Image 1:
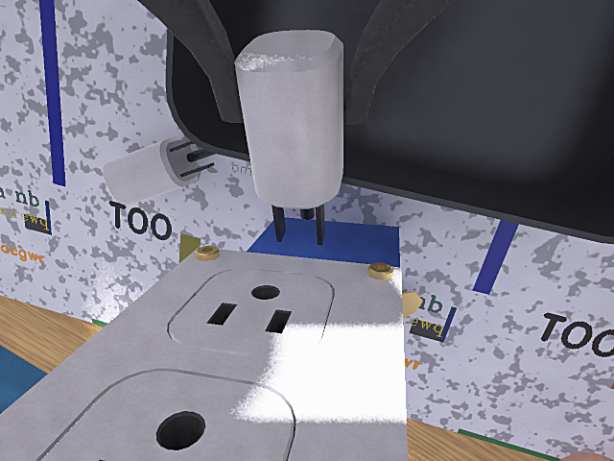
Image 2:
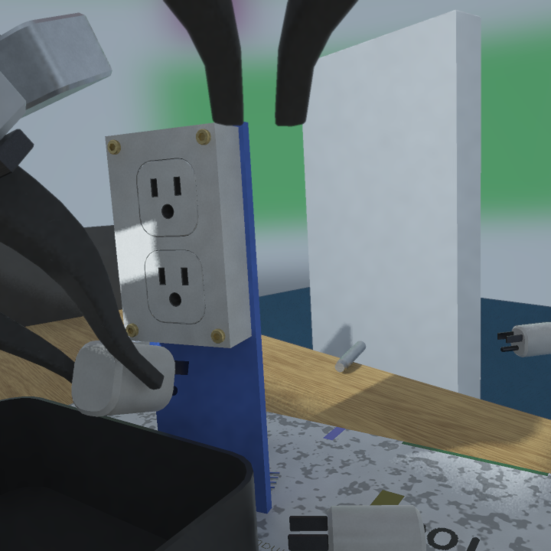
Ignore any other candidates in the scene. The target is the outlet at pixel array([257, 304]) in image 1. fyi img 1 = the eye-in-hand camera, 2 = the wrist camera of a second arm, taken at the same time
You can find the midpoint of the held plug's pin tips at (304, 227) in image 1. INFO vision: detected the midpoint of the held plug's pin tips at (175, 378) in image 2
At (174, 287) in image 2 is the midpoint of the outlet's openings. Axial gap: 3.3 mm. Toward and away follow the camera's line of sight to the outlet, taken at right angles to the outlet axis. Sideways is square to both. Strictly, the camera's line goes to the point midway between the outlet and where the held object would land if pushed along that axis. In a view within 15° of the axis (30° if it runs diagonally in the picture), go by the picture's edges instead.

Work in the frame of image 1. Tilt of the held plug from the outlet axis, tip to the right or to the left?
Right
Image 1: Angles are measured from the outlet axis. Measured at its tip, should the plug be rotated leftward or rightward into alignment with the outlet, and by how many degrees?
Leftward, 5°
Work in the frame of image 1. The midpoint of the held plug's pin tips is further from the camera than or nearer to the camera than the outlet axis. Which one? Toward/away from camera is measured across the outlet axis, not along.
Further
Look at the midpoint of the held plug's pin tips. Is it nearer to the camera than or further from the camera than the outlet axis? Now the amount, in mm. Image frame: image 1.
Further, 41 mm
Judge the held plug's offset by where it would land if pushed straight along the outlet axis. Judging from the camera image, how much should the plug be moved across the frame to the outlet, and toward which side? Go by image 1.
12 mm toward the left
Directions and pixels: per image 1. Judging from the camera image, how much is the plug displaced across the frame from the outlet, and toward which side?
12 mm toward the right
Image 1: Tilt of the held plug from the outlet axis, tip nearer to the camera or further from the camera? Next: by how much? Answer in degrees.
Further, 18°
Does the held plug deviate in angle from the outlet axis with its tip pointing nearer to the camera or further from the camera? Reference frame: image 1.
Further
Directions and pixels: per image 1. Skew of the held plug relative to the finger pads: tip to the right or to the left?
Right
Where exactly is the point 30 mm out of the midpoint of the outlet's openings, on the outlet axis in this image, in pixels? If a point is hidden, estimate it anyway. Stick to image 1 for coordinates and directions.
(253, 173)
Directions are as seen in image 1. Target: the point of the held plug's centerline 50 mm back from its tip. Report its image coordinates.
(291, 65)
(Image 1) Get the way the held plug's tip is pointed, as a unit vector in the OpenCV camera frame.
[0.06, 0.77, 0.64]
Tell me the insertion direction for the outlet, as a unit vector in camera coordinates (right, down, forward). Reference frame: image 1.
[-0.01, 0.93, 0.36]
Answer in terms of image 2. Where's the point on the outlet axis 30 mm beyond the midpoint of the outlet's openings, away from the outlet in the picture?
(132, 300)
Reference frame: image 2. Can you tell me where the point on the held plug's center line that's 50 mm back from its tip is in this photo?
(102, 377)
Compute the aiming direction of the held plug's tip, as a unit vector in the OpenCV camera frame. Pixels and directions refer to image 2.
[0.40, 0.17, 0.90]
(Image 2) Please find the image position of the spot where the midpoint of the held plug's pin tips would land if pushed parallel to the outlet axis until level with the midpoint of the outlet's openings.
(179, 375)
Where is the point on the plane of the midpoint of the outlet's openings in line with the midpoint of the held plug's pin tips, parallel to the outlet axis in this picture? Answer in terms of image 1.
(304, 237)
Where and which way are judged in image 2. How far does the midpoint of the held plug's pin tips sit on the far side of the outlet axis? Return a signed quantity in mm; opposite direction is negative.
18
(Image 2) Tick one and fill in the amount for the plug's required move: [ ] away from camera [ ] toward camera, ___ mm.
Toward camera, 18 mm
